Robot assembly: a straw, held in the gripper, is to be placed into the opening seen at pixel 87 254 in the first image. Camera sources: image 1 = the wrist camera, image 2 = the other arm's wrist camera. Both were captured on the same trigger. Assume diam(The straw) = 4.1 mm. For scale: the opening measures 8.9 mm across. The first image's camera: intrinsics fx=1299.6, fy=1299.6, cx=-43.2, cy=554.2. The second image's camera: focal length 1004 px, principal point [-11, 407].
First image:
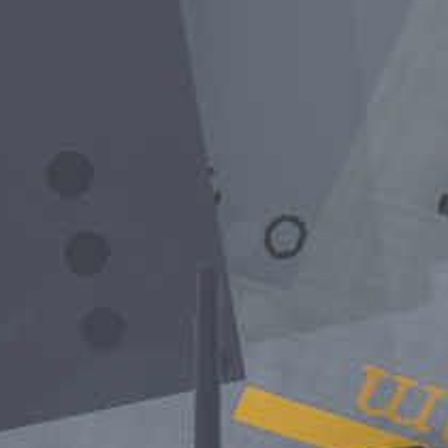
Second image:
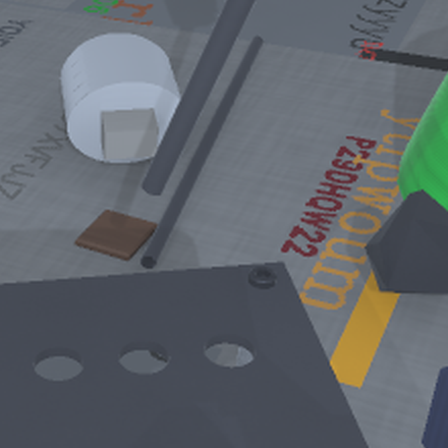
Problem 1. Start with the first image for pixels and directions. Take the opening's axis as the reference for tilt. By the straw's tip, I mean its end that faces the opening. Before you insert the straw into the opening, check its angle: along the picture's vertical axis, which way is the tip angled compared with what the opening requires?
Up

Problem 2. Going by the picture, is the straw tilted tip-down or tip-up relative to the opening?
tip-up

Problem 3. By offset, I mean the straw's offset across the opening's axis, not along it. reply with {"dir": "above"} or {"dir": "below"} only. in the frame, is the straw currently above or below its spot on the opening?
{"dir": "above"}

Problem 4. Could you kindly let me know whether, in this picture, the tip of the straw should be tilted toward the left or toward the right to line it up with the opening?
The tip should be tilted toward the left.

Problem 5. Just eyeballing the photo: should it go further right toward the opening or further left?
It should go further left.

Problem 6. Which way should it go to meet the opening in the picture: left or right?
Left

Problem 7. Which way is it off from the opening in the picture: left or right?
Right
